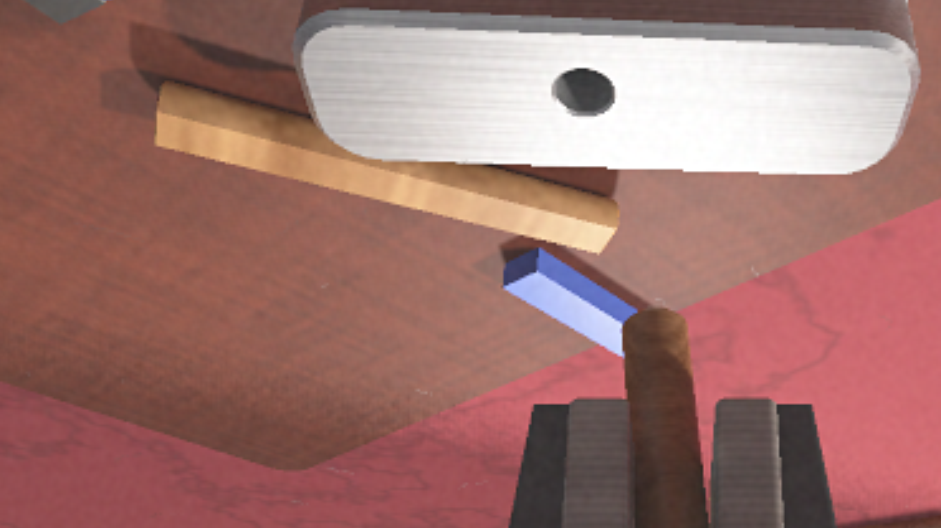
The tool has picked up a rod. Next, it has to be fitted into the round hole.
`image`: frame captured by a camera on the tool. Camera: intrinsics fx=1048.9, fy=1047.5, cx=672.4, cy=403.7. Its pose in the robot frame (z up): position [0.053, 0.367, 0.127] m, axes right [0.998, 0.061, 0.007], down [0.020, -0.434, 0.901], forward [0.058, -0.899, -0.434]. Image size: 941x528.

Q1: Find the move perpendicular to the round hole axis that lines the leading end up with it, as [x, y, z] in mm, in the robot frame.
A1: [-10.0, -3.3, 0.3]
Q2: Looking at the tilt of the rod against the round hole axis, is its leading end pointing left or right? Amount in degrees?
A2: 4° left
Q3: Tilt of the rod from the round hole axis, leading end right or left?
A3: left
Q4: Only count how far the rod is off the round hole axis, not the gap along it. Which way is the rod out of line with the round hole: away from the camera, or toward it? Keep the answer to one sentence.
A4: It is out of line toward the camera.
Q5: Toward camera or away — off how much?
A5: 3.3 mm toward the camera.
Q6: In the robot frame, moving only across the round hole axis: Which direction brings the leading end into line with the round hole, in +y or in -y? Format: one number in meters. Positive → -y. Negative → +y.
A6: +0.0033
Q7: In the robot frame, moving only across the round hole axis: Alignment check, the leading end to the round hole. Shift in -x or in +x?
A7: -x
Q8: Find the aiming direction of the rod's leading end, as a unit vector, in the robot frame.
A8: [-0.07, -0.09, -0.99]
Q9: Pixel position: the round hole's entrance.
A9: [583, 93]
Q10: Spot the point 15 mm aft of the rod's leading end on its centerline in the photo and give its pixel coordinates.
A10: [663, 425]
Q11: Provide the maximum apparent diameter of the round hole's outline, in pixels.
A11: 58
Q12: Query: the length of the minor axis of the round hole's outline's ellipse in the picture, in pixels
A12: 44
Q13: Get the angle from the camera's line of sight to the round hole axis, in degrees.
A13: 43
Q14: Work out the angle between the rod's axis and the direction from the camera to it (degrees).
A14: 55
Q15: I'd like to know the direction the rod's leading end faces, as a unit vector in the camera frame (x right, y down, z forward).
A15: [-0.08, -0.86, 0.51]
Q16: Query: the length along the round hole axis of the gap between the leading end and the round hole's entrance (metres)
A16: 0.0425
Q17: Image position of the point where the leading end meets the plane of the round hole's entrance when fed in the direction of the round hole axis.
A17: [652, 78]
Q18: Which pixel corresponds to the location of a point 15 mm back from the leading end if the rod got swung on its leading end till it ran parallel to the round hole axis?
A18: [654, 425]
